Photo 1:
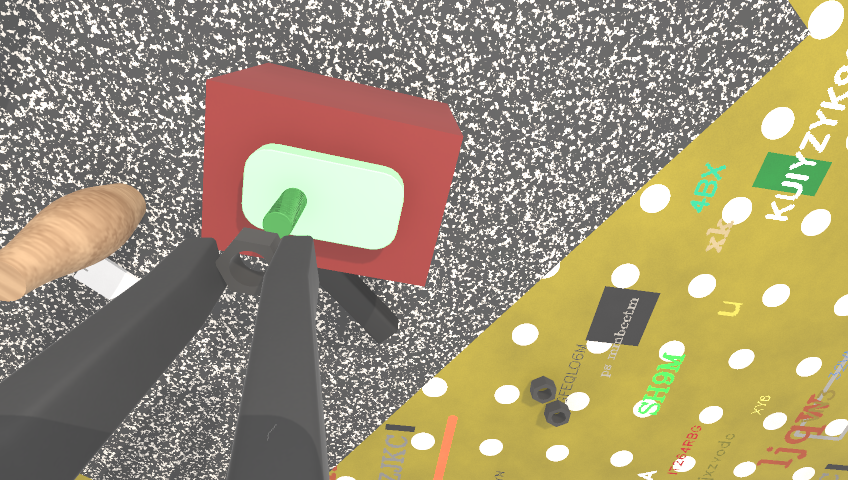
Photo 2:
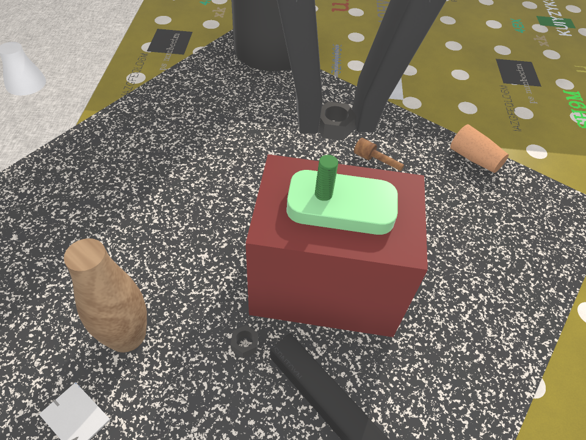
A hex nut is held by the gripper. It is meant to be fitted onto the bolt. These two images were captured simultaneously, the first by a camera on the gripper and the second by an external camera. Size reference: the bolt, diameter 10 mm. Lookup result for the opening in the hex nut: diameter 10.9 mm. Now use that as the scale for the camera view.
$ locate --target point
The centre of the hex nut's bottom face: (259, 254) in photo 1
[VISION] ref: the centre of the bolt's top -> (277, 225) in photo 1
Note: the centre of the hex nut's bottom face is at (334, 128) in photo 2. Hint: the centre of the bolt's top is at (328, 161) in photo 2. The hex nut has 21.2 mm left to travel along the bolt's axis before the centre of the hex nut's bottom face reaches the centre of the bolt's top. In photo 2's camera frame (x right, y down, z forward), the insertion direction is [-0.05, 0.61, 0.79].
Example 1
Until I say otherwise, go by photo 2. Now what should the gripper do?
It's lined up and straight, so slide it straight on.

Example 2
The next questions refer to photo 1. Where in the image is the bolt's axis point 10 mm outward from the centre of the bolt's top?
(268, 238)

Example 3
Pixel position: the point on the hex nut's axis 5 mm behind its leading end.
(253, 263)

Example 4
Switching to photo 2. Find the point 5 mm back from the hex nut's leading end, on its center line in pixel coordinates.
(335, 119)

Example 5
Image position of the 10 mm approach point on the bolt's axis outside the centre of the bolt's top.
(331, 146)

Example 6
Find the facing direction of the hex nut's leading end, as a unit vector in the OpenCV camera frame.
[-0.04, 0.61, 0.79]

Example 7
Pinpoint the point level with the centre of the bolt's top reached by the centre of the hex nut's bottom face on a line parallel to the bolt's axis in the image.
(329, 161)

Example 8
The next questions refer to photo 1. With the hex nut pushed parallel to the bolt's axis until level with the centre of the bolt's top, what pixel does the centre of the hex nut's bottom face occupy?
(277, 225)
